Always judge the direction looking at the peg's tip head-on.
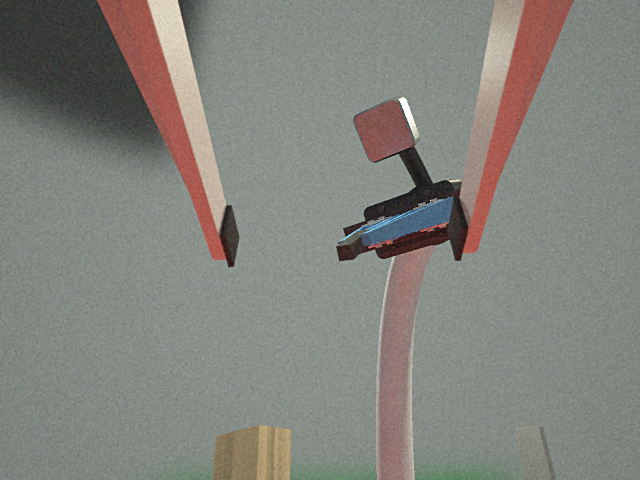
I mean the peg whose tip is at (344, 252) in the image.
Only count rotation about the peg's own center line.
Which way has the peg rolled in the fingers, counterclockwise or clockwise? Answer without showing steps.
Clockwise

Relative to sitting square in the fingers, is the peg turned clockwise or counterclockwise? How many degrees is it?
10 degrees clockwise
